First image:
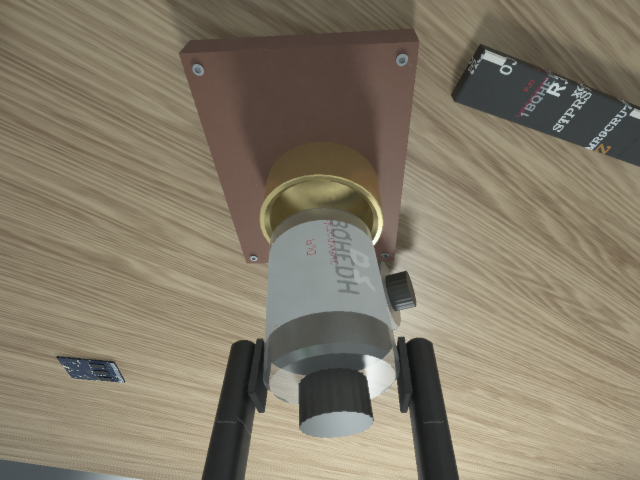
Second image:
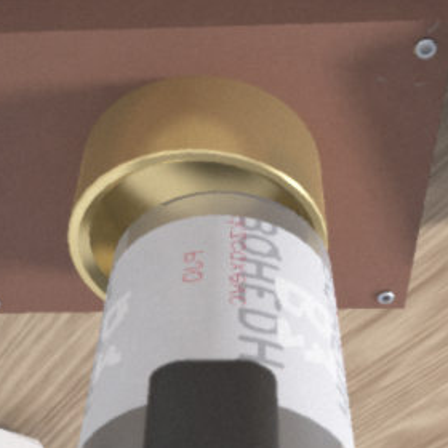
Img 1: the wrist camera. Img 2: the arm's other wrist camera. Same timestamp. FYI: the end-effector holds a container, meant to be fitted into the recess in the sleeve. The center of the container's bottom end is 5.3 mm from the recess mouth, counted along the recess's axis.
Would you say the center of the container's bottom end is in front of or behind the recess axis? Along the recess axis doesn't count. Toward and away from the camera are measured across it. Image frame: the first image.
Behind
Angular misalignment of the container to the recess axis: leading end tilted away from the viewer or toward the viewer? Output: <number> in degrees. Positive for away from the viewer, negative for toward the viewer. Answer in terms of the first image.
1
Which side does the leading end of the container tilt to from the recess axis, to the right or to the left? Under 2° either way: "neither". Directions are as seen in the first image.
Left
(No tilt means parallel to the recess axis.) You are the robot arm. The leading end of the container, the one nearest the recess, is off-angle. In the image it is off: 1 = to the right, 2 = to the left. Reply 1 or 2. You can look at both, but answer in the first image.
2
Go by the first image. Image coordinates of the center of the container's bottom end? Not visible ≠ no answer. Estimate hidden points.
[320, 243]
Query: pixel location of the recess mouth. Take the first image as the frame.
[321, 226]
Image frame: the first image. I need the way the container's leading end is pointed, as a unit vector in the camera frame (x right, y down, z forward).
[-0.07, -0.71, 0.70]
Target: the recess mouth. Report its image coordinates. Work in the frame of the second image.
[197, 251]
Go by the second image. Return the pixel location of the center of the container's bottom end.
[221, 272]
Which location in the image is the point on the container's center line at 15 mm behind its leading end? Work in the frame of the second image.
[219, 327]
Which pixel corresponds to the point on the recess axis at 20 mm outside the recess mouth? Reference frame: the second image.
[193, 330]
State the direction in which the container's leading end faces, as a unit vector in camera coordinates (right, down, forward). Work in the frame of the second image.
[0.03, -0.65, 0.76]
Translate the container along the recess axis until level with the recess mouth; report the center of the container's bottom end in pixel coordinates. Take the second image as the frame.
[221, 252]
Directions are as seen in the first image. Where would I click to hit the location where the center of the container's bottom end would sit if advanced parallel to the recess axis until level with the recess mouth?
[321, 234]
